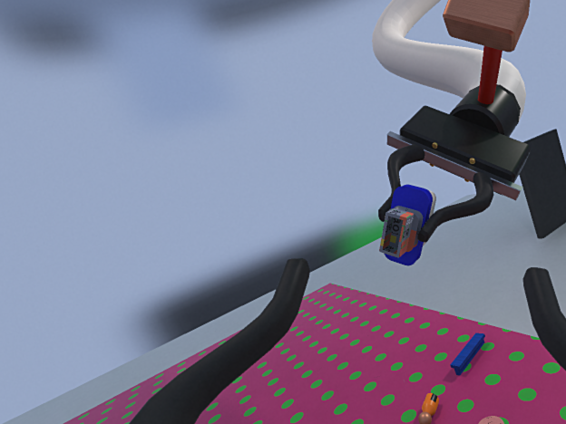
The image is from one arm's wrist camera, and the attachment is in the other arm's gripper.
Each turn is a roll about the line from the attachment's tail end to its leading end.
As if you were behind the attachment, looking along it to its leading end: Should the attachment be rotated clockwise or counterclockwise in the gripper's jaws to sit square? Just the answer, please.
Counterclockwise

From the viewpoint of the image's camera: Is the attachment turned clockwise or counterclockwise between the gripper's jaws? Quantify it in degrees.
9° counterclockwise
